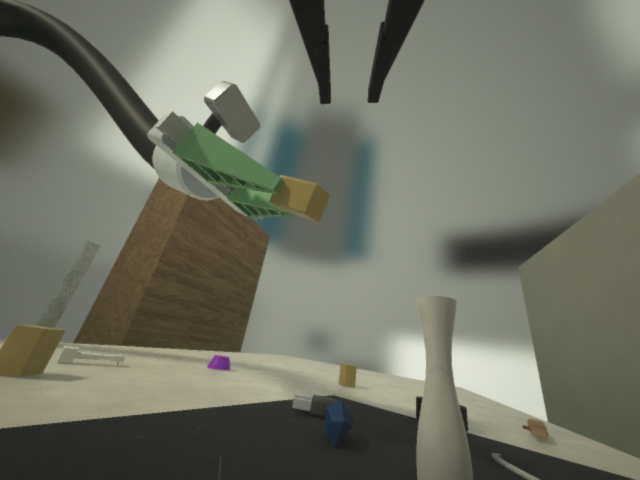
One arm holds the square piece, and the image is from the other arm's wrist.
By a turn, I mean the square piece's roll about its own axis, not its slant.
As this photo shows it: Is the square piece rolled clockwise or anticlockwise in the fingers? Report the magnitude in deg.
anticlockwise, 14°
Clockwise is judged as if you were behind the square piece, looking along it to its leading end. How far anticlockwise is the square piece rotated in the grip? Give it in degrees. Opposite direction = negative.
-14
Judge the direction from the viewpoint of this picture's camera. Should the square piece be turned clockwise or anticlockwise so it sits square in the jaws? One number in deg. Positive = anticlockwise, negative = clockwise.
-14
